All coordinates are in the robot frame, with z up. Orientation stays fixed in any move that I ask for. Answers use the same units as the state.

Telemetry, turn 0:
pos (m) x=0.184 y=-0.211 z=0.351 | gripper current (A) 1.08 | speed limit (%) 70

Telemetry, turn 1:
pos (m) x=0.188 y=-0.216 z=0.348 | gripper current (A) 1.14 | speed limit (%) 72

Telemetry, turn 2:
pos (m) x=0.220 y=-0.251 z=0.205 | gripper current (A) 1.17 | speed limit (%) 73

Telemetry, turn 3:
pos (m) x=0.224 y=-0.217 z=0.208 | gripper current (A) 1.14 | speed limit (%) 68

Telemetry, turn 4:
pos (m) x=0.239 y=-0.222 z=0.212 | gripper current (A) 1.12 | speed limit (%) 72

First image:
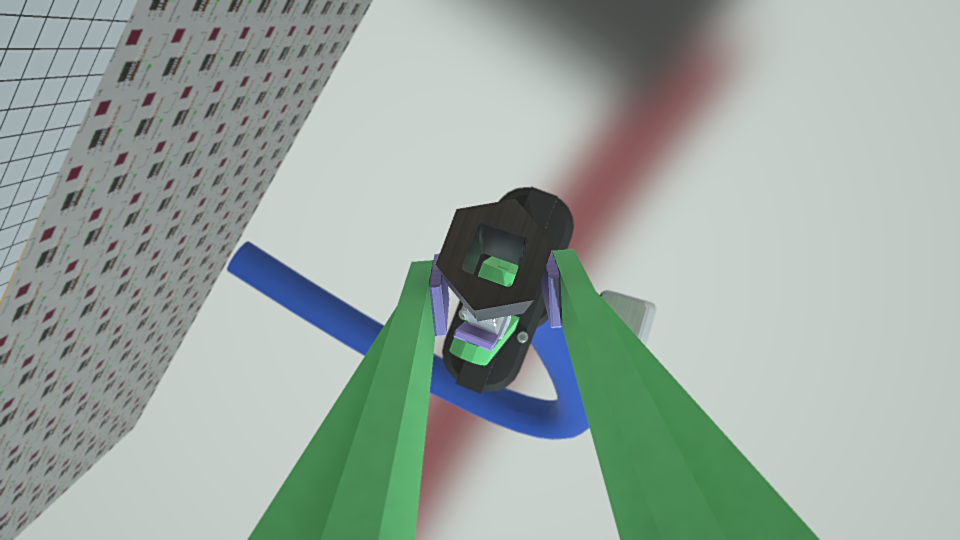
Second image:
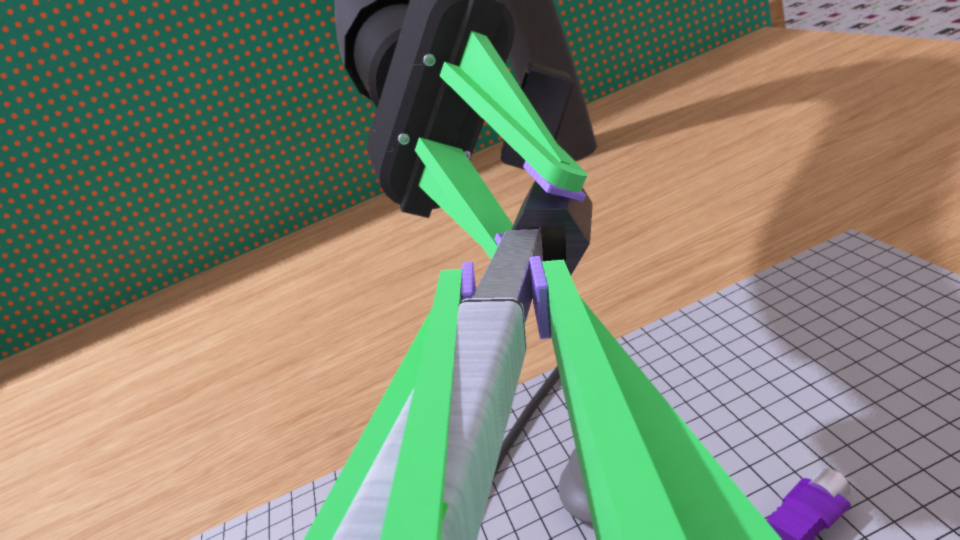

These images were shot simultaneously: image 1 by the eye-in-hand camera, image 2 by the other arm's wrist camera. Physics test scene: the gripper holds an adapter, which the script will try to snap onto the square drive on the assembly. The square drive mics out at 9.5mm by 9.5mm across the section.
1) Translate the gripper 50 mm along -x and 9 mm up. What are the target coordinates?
x=0.189 y=-0.222 z=0.221

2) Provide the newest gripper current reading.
1.12 A
